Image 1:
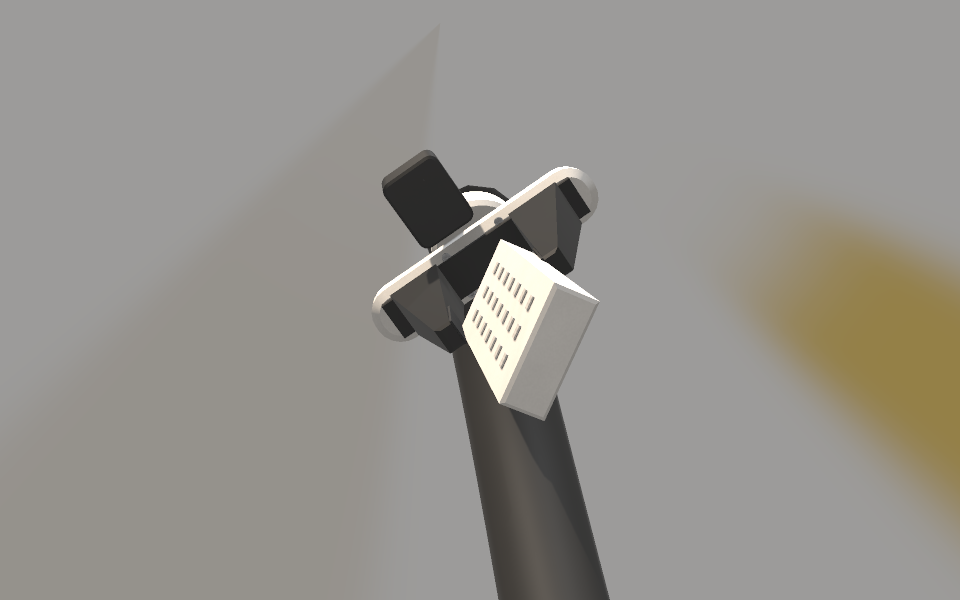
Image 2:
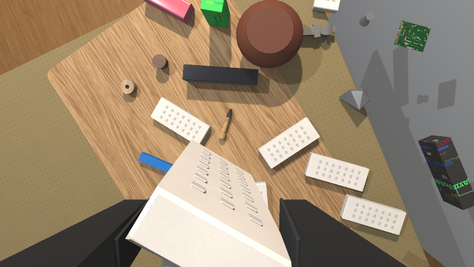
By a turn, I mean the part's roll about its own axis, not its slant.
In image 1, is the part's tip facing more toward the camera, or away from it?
toward

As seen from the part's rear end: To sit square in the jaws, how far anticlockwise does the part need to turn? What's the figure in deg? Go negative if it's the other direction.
32
